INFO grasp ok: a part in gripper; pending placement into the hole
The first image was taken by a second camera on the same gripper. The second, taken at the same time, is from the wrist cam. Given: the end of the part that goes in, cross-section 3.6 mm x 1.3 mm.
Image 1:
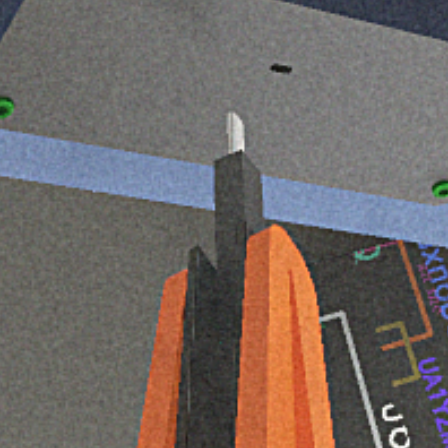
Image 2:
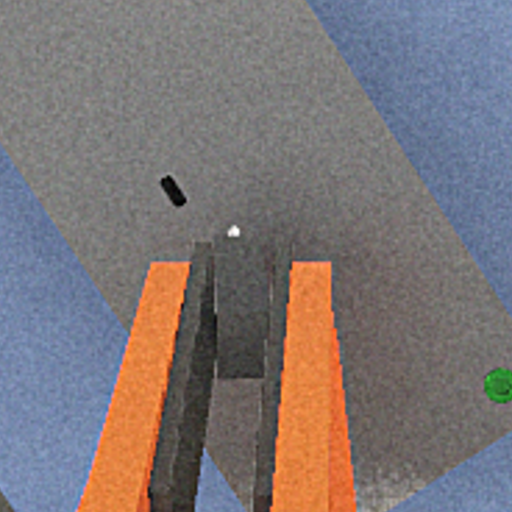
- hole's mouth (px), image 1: (281, 68)
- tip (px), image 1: (235, 117)
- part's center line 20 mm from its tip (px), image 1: (239, 218)
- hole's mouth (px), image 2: (173, 191)
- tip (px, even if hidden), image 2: (234, 241)
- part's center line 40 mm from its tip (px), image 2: (243, 340)
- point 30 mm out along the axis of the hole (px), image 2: (141, 205)
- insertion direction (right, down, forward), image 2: [0.00, -0.07, 1.00]
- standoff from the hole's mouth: 9.2 mm
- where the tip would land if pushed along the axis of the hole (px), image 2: (239, 235)
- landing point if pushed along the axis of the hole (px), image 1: (224, 74)
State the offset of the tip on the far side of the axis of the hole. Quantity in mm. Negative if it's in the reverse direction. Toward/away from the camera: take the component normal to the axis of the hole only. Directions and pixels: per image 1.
-2.5
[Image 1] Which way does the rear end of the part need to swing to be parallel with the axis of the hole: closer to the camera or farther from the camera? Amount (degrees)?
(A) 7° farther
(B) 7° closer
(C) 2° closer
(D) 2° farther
A
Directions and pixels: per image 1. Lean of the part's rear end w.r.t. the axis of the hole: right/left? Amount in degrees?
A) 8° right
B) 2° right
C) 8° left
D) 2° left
C
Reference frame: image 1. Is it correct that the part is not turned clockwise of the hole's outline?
No
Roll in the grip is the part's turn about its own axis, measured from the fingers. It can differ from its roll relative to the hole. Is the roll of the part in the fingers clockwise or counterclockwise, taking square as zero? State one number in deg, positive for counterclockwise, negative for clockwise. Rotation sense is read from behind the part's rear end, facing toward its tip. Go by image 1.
0
